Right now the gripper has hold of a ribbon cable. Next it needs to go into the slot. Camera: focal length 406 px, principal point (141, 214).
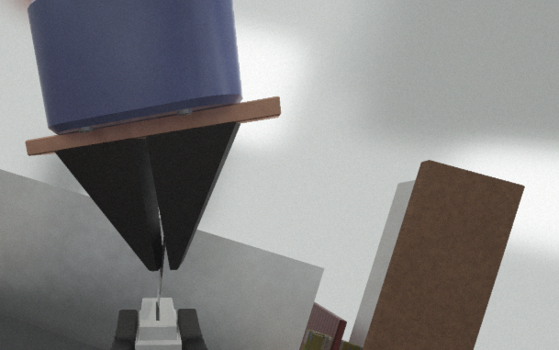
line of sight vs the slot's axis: 73 degrees
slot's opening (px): (157, 310)
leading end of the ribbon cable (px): (158, 300)
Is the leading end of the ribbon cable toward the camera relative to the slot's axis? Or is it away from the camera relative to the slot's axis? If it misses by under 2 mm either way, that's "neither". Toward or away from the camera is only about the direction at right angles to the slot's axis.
neither
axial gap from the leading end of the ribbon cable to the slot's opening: 4 mm
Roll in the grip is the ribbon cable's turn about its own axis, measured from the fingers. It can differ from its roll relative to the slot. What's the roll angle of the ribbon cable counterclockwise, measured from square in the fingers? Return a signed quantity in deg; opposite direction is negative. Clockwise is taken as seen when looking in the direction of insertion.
17
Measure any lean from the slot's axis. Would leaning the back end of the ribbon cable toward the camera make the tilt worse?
No
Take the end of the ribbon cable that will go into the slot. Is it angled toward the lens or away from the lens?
Toward the lens
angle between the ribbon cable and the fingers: 18 degrees
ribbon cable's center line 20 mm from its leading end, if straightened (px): (156, 248)
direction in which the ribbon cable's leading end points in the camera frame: [-0.11, 0.99, -0.04]
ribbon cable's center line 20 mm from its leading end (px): (163, 248)
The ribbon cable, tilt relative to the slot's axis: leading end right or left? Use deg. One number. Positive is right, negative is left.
-8
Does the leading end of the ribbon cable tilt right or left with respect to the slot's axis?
left
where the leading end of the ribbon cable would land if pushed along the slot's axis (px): (158, 310)
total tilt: 10 degrees
